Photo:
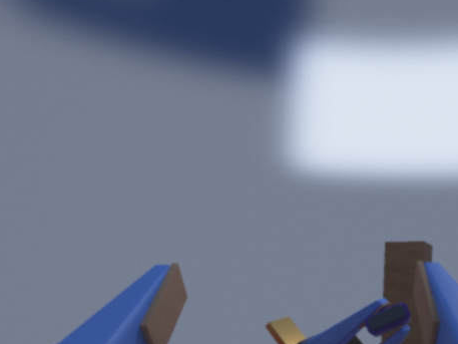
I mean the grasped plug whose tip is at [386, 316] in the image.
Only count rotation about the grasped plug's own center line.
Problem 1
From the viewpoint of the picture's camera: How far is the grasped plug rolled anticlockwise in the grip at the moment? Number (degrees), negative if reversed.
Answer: -15
